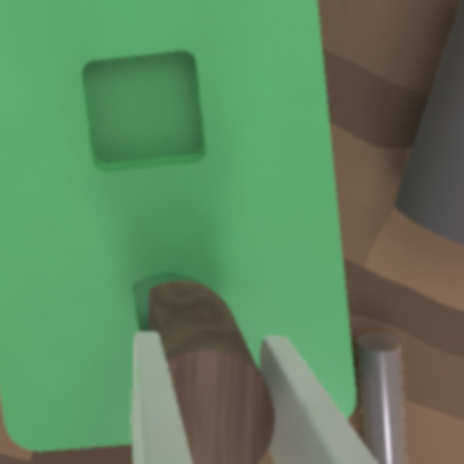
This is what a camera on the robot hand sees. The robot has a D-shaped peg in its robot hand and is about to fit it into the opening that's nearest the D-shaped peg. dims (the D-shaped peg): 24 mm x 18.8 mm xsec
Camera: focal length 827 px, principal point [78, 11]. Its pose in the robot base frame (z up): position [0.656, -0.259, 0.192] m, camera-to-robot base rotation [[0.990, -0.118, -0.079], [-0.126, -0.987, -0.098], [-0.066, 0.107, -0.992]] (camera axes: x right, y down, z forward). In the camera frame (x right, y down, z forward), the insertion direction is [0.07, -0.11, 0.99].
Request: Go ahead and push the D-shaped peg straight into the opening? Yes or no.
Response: No. Swing the D-shaped peg's tail end 4.6 degrees left and 3.2 degrees away from the camera, pivoting on its leading end. Roll it 9.2 degrees counterclockwise, as seen from its tail end. Move the D-shaped peg 2.0 mm left and 2.4 mm away from the camera. Then guide it straight in.
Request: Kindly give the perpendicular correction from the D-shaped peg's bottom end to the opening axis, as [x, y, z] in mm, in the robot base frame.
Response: [-2.0, -2.3, 0.0]
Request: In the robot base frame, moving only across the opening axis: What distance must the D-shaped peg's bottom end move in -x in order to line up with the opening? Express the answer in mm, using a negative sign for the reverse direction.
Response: 2.0
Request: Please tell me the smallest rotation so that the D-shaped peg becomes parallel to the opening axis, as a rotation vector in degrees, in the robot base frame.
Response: [3, -5, 0]
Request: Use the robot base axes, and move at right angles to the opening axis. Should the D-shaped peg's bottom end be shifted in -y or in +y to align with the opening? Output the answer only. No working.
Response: -y
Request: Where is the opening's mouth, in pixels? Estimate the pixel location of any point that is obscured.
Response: [169, 325]
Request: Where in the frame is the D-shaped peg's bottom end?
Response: [180, 336]
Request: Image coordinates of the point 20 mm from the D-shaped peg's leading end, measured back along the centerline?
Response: [194, 383]
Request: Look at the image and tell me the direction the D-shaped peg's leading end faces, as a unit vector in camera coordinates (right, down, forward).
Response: [-0.01, -0.04, 1.00]
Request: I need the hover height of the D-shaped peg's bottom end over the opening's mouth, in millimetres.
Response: 9.8
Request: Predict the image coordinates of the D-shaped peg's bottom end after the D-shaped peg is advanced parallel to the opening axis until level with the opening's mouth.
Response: [177, 314]
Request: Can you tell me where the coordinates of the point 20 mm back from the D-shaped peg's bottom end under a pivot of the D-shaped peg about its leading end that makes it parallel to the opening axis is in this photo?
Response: [186, 390]
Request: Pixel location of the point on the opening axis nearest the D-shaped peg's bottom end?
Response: [171, 347]
